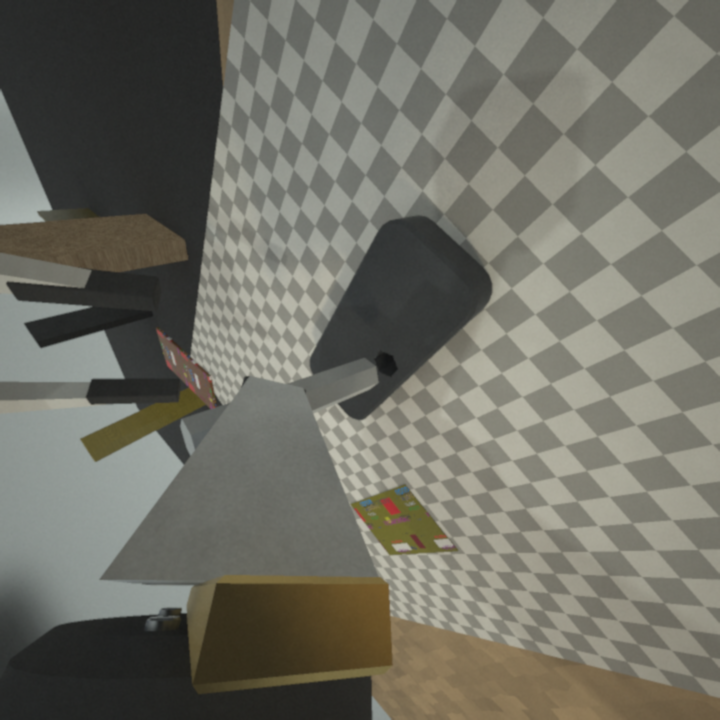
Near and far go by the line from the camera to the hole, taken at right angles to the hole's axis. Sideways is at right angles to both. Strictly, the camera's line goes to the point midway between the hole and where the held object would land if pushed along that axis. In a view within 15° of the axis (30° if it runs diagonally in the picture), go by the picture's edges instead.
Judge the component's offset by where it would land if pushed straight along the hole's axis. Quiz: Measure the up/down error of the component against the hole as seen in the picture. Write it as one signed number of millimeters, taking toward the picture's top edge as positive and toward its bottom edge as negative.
+1.4 mm
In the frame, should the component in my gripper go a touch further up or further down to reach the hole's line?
down
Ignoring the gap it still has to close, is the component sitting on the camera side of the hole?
Yes
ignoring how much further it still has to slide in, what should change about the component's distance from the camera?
make it farther
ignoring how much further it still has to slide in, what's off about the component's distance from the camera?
it's too close
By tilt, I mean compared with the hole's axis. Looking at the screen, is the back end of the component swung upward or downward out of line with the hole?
upward
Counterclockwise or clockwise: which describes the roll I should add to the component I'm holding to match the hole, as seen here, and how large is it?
Counterclockwise, 7°.
